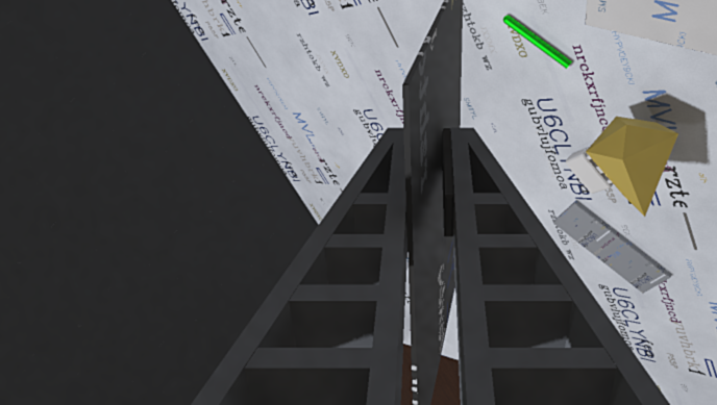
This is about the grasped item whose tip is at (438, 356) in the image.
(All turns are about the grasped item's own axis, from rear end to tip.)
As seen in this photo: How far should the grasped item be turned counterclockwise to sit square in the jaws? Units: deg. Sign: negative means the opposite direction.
10

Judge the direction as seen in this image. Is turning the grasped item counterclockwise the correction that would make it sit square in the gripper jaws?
Yes
